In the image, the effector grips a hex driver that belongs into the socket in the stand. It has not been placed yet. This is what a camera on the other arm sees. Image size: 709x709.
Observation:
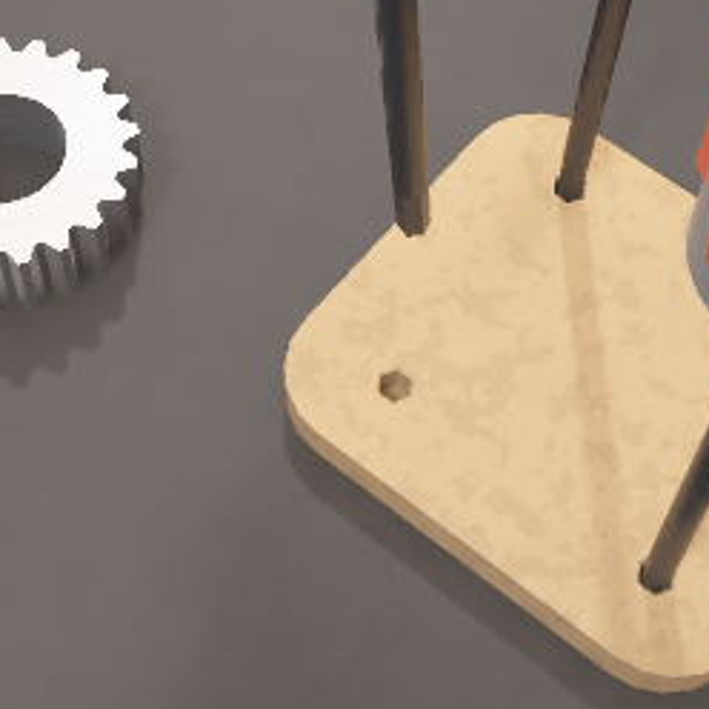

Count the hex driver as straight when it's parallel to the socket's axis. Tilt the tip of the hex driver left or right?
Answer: Left
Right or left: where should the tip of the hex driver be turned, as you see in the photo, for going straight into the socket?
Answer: left
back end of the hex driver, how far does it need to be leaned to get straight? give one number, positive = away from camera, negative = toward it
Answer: +8°
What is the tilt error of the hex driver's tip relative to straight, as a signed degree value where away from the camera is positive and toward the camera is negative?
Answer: +8°
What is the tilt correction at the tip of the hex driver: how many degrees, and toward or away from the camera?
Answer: 8° toward the camera
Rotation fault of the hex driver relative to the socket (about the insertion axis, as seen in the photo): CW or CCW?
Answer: CW
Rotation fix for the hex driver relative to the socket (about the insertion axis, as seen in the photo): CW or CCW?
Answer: CCW
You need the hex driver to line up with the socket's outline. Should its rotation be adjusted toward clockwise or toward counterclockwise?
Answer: It should be adjusted toward counterclockwise.
